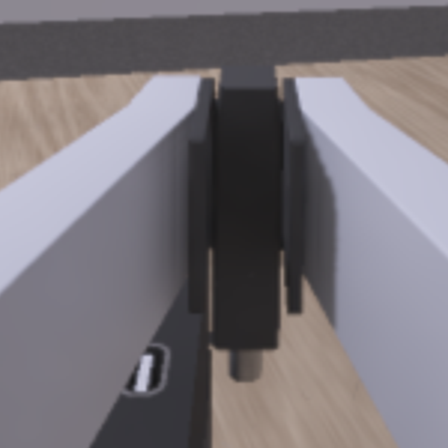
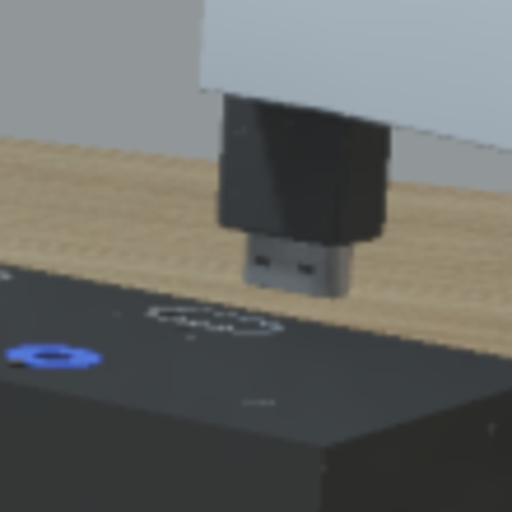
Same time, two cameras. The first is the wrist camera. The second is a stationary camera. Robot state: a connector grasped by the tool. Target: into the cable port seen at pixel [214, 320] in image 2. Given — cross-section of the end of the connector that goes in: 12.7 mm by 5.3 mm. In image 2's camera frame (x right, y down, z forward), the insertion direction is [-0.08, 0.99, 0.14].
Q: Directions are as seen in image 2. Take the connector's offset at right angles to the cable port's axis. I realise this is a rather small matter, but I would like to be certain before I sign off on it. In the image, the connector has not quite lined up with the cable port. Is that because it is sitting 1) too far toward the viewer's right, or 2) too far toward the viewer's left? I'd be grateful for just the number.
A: 1
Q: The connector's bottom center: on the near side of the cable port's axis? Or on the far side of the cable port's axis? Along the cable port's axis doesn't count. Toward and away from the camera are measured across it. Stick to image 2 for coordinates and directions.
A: far side
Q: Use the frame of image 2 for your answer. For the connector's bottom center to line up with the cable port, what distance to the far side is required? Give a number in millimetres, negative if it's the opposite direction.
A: -14
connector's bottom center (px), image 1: (245, 360)
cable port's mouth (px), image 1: (144, 368)
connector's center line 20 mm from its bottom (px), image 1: (246, 244)
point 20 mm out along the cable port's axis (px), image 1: (142, 252)
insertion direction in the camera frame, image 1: [-0.01, 0.98, 0.20]
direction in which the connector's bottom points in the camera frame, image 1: [-0.01, 0.98, 0.20]
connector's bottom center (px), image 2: (295, 289)
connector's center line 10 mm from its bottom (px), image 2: (302, 198)
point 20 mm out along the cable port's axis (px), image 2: (227, 130)
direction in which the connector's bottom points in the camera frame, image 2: [-0.08, 0.99, 0.14]
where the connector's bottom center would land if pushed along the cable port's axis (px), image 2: (294, 300)
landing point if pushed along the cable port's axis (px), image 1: (245, 368)
